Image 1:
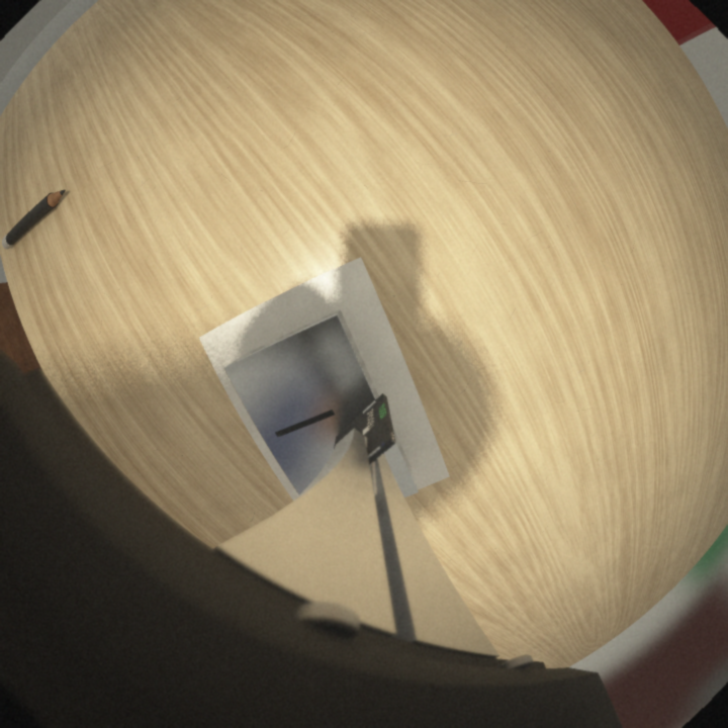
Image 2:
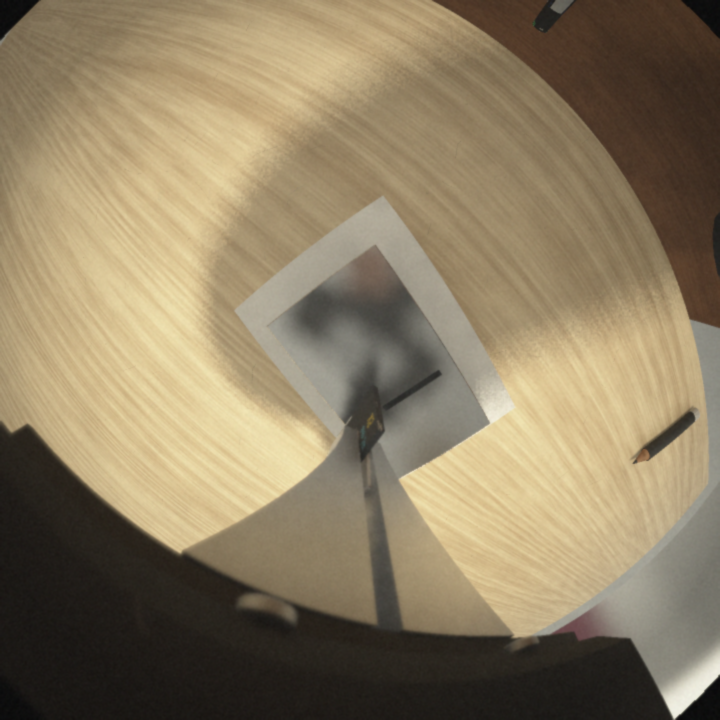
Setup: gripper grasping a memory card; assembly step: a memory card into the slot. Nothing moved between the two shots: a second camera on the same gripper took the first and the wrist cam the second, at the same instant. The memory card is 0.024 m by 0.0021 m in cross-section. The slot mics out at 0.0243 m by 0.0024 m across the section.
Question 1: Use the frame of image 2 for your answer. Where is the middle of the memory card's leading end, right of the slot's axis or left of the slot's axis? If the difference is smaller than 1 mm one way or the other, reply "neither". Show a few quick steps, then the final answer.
Leading end at [357, 412], slot at [412, 390]
Gap along the axis ≈ 1.7 mm
Pushed straight in, it lands at [357, 410]
Its miss has a component of 56.9 px left
Scale that way ≈ 2.79 px/mm
Offset = 56.9 / 2.79 = 20.4 mm
Answer: left
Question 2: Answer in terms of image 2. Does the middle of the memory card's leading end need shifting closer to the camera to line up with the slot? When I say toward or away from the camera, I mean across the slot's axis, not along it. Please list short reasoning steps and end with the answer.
Image 2: leading end at [357, 412], slot at [412, 390]
Image 1: leading end at [360, 417], slot at [304, 423]
Let g be the gap along the axis, d the offset away from image 2's camera, and s the offset to the right in image 2
s ≈ -20.4 mm
In image 2 it looks 0.9 mm out along the axis: 0.41 g + 0.89 d + 0.21 s = 0.9
In image 1 it looks -8.7 mm out along the axis: 0.46 g - 0.85 d + 0.25 s = -8.7
Solving: g = 1.6 mm, d = 5.1 mm
Answer: yes
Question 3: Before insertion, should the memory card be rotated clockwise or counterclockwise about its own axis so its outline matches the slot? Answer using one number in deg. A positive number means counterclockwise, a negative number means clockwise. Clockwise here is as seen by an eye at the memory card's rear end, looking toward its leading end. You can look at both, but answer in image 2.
-22
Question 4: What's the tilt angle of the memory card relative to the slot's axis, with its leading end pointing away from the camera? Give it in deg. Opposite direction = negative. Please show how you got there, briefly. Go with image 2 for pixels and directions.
If it were straight, the memory card would be seen about 27° from end-on
It's seen about 25° from end-on
Its rear end leans 27 - 25 = 2° closer to the camera, so its leading end points farther from the camera
Answer: 2
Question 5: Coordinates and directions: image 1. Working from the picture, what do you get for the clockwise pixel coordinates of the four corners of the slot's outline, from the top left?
[274, 432], [332, 409], [335, 414], [277, 437]
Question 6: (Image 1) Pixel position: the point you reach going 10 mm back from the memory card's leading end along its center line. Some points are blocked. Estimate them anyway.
[360, 430]
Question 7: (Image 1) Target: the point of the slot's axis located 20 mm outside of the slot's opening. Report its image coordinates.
[294, 451]
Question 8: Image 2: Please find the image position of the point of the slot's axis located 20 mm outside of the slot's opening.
[421, 416]
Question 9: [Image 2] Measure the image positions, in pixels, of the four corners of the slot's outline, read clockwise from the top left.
[382, 406], [438, 369], [442, 374], [385, 411]
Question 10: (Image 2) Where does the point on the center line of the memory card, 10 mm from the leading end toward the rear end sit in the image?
[356, 425]
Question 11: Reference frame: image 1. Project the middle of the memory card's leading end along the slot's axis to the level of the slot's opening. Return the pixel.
[360, 415]
